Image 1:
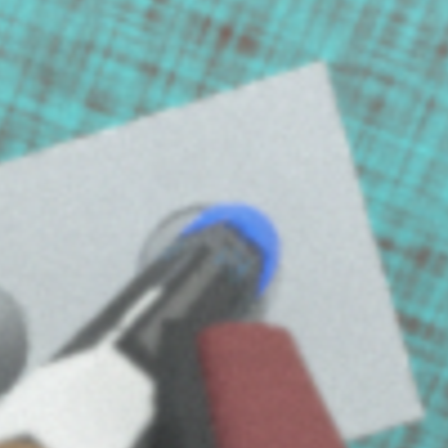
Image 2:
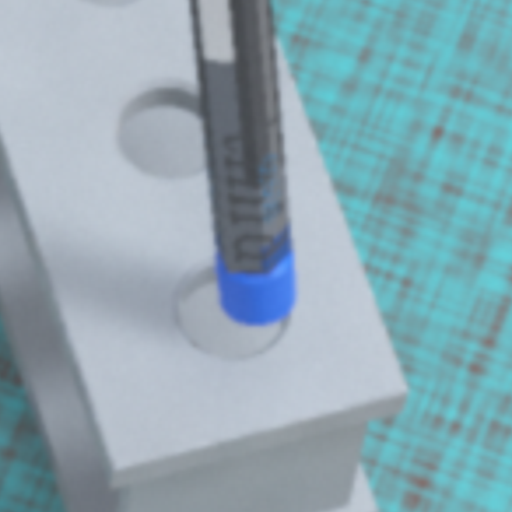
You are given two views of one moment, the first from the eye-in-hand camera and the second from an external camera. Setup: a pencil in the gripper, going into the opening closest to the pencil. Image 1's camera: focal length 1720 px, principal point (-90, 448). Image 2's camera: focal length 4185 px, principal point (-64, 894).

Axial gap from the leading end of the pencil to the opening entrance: 5.7 mm
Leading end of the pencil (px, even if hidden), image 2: (258, 301)
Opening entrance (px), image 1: (207, 275)
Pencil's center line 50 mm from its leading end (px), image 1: (146, 354)

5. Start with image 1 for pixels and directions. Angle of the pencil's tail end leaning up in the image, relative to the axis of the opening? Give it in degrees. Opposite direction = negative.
-8

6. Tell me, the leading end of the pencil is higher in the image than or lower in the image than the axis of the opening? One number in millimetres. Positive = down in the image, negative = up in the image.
-2.9
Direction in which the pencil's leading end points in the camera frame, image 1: [0.30, -0.27, 0.91]
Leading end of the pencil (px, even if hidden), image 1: (233, 249)
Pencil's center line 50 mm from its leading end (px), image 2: (232, 25)
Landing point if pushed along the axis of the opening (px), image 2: (255, 322)
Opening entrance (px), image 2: (232, 306)
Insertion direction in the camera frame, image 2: [-0.01, 0.34, 0.94]
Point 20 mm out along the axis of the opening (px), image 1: (219, 283)
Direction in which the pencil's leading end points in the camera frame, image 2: [0.13, 0.52, 0.84]

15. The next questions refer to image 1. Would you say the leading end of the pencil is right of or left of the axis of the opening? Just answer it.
Right

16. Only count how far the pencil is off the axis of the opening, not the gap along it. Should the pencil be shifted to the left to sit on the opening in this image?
Yes
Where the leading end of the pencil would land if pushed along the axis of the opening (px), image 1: (229, 248)
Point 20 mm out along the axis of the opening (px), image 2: (244, 229)

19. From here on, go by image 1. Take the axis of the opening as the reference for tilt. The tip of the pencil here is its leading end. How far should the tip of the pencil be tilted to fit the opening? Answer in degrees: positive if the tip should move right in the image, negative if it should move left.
-11°
